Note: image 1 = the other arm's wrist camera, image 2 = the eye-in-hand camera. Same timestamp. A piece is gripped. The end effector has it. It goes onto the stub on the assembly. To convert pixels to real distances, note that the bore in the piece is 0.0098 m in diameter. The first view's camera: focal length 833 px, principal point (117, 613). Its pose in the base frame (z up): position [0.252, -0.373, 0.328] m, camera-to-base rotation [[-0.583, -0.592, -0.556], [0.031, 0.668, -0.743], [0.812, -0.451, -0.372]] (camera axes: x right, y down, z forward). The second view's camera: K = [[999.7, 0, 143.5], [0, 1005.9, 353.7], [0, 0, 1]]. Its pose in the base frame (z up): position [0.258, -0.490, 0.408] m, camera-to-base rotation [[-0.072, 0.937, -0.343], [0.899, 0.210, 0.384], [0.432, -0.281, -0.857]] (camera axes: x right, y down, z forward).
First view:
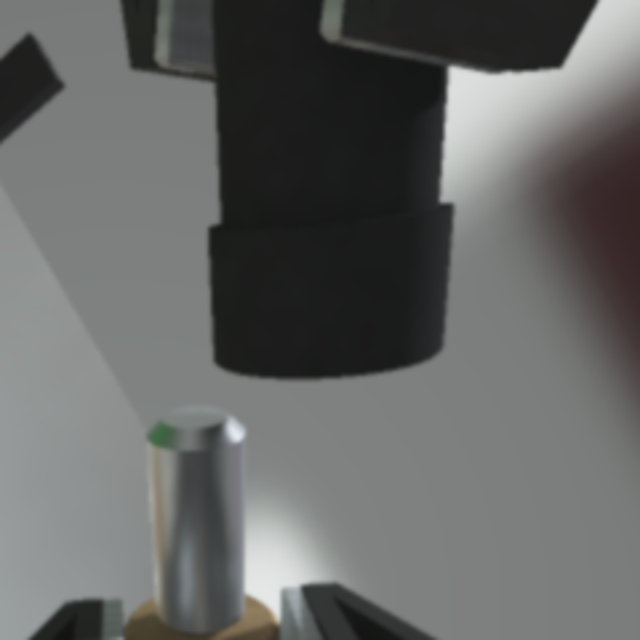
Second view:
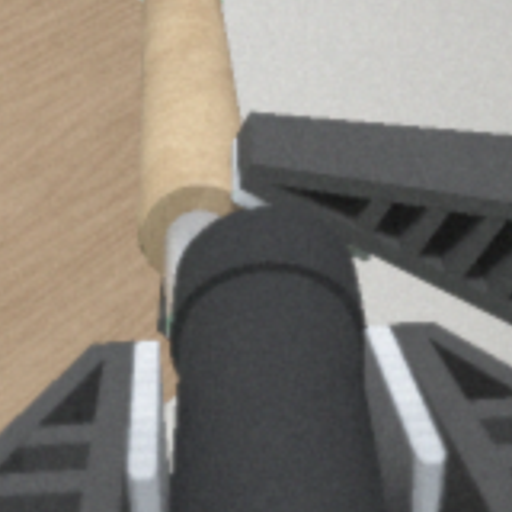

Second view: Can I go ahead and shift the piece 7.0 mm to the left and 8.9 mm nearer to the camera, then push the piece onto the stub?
No. That move goes the wrong way. Tilt the piece's back end 4 degrees to the right, pivoting on its leading end. Shift the piece 7.0 mm to the left and 8.9 mm further from the camera. Then guide it straight on.
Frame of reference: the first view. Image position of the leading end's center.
(324, 354)
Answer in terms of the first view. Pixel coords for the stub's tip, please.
(194, 417)
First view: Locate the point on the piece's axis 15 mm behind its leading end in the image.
(327, 156)
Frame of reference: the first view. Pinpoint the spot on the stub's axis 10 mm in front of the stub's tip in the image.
(190, 301)
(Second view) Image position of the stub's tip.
(205, 333)
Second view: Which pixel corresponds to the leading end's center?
(264, 285)
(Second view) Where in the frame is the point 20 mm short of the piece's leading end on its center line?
(270, 408)
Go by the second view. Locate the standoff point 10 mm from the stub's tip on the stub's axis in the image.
(209, 389)
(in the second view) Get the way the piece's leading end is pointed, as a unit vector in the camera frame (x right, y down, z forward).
[0.07, -0.60, 0.80]
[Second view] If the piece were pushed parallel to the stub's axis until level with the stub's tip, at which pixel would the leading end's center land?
(260, 260)
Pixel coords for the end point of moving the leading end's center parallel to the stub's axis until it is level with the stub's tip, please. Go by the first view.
(321, 410)
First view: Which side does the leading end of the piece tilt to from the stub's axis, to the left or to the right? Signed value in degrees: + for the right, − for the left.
2
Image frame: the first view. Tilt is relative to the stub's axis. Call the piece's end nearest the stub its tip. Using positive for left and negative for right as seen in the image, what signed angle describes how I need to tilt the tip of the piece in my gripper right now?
2°
